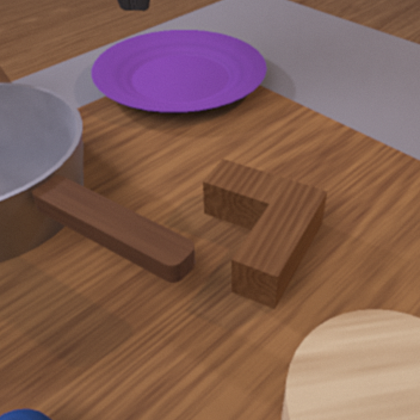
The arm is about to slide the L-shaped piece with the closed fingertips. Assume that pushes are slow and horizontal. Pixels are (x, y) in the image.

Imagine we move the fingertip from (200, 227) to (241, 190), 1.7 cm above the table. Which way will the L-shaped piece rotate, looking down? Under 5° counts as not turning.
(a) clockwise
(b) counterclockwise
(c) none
a
